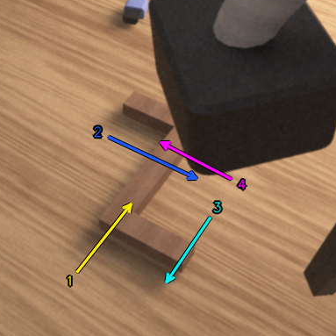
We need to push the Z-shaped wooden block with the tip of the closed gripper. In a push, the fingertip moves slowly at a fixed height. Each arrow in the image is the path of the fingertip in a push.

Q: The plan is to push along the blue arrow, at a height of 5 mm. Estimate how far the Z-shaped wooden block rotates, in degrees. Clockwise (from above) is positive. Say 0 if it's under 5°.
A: 31

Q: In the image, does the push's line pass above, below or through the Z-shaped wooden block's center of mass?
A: Above it

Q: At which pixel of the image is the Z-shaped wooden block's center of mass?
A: (155, 172)

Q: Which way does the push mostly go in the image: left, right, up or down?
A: right

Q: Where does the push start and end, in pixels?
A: From (109, 137) to (195, 178)
